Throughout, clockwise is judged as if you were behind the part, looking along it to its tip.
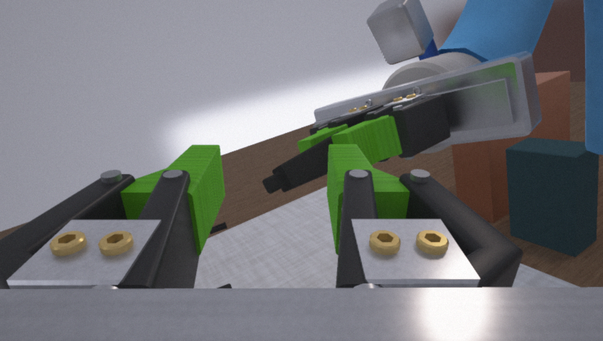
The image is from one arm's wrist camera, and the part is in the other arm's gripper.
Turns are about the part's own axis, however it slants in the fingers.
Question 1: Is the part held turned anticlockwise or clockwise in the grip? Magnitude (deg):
Clockwise, 17.1 deg
